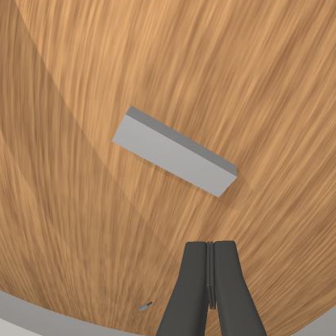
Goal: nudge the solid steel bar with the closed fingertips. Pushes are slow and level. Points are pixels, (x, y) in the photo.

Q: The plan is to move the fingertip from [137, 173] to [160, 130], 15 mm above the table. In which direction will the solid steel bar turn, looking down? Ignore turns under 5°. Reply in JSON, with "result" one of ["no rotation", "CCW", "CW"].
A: {"result": "CW"}
